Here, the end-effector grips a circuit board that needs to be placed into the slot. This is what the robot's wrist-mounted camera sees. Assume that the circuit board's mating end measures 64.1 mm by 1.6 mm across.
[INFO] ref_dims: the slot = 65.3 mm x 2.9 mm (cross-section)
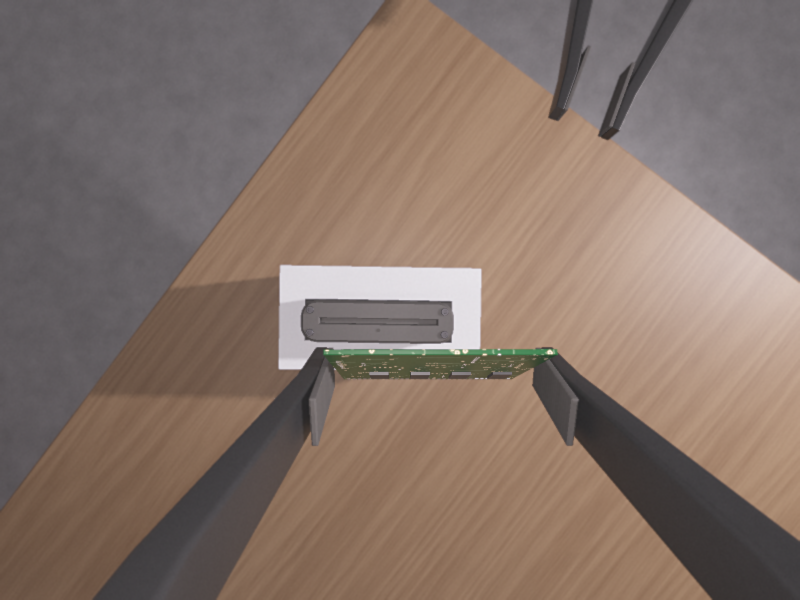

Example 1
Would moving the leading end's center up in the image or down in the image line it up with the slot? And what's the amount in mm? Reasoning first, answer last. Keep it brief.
Leading end at (427, 377), slot at (378, 321)
Gap along the axis ≈ 83.4 mm
Pushed straight in, it lands at (418, 352)
Its miss has a component of 30.6 px down in the image
Scale that way ≈ 1.8 px/mm
Offset = 30.6 / 1.8 = 17.0 mm
=> 17.0 mm up
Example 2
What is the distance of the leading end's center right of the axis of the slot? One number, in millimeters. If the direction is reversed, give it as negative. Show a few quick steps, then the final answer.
Leading end at (427, 377), slot at (378, 321)
Gap along the axis ≈ 83.4 mm
Pushed straight in, it lands at (418, 352)
Its miss has a component of 40.1 px right
Scale that way ≈ 1.8 px/mm
Offset = 40.1 / 1.8 = 22.3 mm
=> 22.3
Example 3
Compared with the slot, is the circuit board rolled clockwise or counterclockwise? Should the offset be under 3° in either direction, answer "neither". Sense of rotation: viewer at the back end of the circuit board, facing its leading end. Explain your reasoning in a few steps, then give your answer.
Across its leading end, its midline runs from (347, 377) to (508, 377)
Matched to the slot, that would run from (347, 376) to (508, 378)
So it's rolled about 1° counterclockwise
=> neither
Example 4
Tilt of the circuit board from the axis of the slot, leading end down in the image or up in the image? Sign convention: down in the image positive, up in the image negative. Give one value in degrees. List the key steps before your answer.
Leading end at (427, 377)
50 mm back along its center line: (438, 355)
If it were straight, that would be at (438, 407)
The difference has a component of 50.7 px up in the image
At about 3.54 px/mm, that's 50.7 / 3.54 = 14.3 mm
Its back end leans asin(14.3 / 50) = 17° that way, so its leading end points down in the image
=> 17
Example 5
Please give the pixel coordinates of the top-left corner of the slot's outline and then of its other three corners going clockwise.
(319, 318), (437, 320), (437, 325), (319, 323)
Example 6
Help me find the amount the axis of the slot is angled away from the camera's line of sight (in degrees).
4
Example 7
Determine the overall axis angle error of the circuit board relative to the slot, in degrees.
17
